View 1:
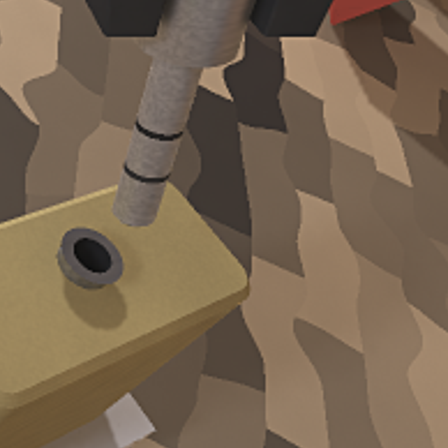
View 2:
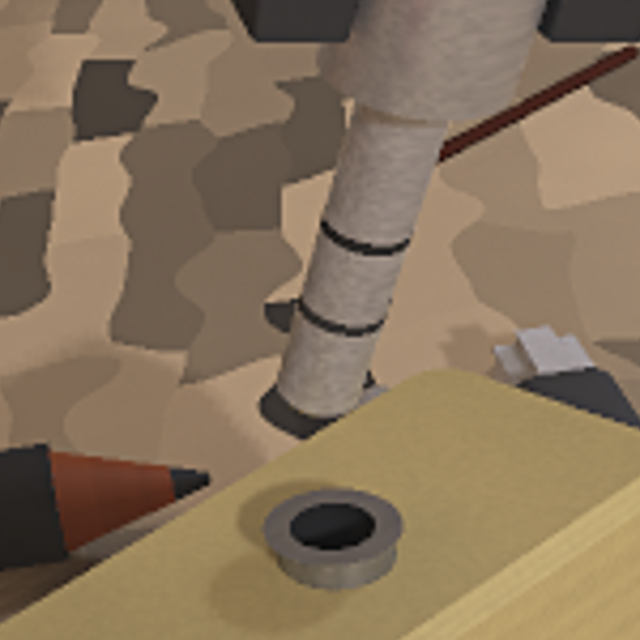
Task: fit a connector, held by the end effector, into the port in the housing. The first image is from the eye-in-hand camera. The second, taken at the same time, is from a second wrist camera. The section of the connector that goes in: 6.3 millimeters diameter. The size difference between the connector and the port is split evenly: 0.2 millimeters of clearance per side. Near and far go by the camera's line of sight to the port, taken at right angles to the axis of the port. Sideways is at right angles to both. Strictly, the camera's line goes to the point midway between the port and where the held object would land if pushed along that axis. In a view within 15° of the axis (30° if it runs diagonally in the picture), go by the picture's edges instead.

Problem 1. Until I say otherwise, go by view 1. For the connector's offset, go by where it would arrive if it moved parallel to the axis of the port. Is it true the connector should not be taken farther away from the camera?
No
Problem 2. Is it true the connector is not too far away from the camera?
Yes
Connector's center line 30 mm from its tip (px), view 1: [184, 42]
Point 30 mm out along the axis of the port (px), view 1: [203, 136]
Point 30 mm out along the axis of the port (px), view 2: [288, 200]
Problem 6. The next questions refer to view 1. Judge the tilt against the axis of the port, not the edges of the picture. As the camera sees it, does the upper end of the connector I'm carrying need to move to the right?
Yes
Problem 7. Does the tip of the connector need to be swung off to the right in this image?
No.
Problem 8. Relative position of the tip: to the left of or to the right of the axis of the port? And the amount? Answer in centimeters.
Right, 0.05 cm
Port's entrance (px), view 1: [92, 255]
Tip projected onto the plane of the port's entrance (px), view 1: [92, 259]
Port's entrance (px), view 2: [332, 526]
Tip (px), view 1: [132, 217]
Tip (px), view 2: [314, 398]
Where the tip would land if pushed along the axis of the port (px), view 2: [330, 520]
